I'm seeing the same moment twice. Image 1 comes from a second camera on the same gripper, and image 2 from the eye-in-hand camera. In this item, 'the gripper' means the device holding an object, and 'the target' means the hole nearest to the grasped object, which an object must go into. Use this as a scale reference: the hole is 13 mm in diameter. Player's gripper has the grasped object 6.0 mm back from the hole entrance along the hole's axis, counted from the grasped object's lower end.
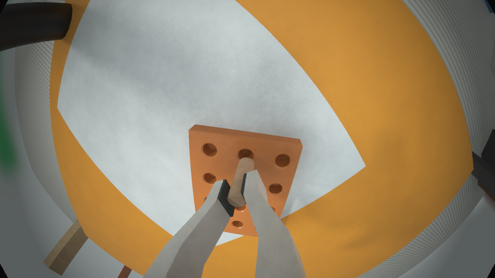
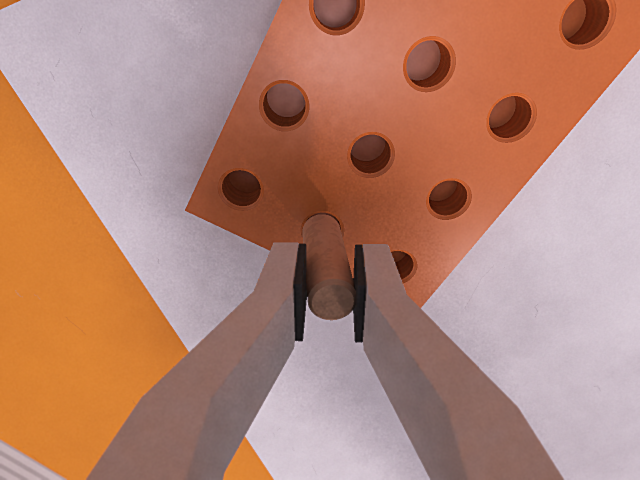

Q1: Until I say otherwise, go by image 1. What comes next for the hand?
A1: Swing the object's rear end 4° toward the camera, pivoting on its tip. Move the object 2.3 mm left and 2.5 mm toward the camera. Then push it straight in.
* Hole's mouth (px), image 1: (245, 156)
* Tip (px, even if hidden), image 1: (246, 163)
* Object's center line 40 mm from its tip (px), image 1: (237, 199)
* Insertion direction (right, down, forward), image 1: [0.11, -0.41, 0.91]
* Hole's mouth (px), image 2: (322, 230)
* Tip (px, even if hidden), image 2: (321, 230)
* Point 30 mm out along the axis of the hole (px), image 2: (323, 278)
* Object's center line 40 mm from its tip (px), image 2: (332, 297)
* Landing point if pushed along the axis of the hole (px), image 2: (321, 222)
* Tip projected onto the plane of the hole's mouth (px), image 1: (247, 159)

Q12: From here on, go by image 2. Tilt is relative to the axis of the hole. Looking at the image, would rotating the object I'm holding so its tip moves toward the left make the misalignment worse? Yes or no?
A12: Yes

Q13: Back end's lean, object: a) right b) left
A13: a
